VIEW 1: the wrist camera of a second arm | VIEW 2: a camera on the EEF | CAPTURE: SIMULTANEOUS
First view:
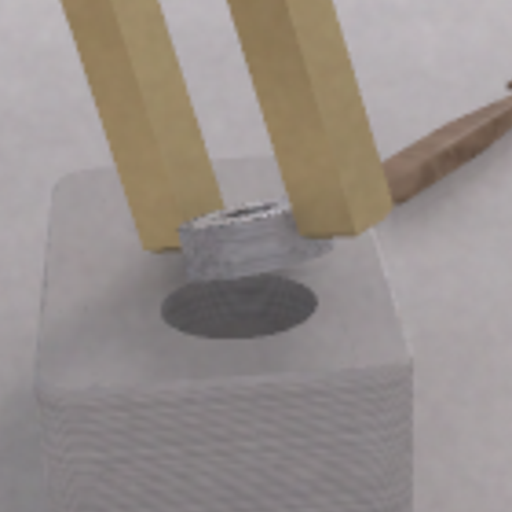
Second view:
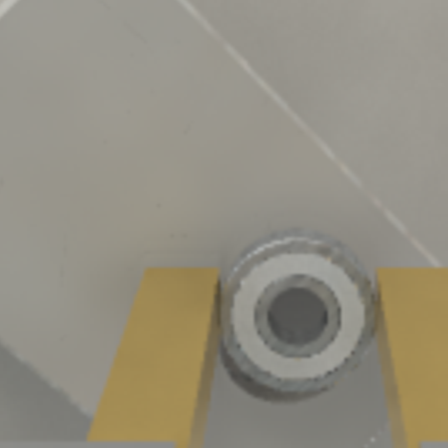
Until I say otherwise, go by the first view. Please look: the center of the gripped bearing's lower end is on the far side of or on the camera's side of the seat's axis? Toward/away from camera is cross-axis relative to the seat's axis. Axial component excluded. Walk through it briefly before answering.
The first view: leading end at (261, 261), seat at (238, 305)
The second view: leading end at (297, 302), seat at (292, 331)
Let g be the gap along the axis, d the offset away from the first view's camera, and s the offset to the right in the first view
s ≈ 3.9 mm
In the first view it looks 6.5 mm out along the axis: 0.91 g + 0.41 d = 6.5
In the second view it looks -2.9 mm out along the axis: 0.44 g - 0.89 d - 0.08 s = -2.9
Solving: g = 4.8 mm, d = 5.3 mm
So: far side
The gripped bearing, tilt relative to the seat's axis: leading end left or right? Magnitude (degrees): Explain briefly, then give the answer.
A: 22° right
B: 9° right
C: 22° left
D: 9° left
Leading end at (261, 261)
10 mm back along its center line: (248, 198)
If it were straight, that would be at (258, 201)
The difference has a component of 10.1 px left
At about 6.53 px/mm, that's 10.1 / 6.53 = 1.5 mm
Its tail end leans asin(1.5 / 10) = 9° that way, so its leading end points right
So: B
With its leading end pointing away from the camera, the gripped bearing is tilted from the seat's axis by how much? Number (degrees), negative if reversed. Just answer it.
-15
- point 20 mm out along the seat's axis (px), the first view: (231, 182)
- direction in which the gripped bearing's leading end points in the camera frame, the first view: [0.21, 0.94, 0.28]
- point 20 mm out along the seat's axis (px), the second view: (331, 380)
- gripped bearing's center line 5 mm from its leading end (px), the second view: (297, 311)
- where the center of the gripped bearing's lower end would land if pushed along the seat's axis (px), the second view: (289, 292)
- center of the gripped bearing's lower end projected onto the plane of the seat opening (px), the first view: (263, 290)
